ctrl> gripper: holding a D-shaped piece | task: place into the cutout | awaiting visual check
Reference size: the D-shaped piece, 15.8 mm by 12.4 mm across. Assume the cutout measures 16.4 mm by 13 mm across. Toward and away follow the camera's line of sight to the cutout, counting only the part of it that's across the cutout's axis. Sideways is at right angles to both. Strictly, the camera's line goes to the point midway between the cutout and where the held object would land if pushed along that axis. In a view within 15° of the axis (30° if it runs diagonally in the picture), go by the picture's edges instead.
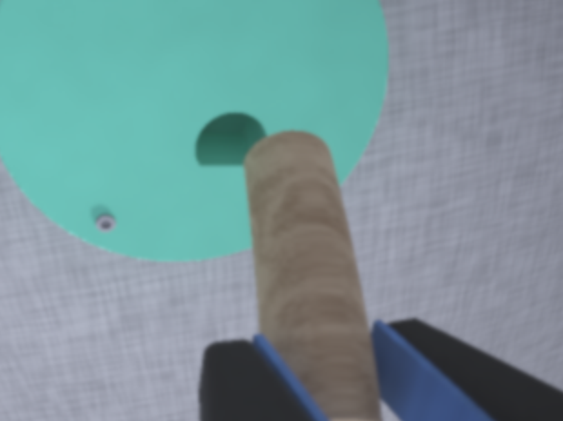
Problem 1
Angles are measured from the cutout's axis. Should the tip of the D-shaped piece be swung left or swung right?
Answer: It should be swung left.
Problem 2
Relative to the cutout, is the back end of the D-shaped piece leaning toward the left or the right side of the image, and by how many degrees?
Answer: Toward the left side, 14 degrees
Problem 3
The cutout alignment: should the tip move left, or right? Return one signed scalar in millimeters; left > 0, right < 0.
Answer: 8.2
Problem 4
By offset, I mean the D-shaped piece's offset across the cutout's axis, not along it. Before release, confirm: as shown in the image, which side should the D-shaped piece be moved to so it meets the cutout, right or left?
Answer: Left
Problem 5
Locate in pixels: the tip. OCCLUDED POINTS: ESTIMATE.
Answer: (287, 162)
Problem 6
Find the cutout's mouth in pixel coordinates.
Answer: (231, 146)
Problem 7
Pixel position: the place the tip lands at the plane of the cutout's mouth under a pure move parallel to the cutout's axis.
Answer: (249, 100)
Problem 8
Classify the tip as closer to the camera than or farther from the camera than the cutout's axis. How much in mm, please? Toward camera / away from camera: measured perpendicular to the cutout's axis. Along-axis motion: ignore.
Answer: closer, 7.7 mm
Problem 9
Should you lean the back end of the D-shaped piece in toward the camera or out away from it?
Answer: toward
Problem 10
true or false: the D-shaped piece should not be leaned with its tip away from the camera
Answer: false
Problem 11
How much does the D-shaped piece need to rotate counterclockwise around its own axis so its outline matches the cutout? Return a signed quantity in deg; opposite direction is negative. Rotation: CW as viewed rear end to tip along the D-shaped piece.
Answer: 2
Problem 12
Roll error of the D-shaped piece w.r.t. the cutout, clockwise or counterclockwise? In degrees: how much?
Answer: clockwise, 2 degrees
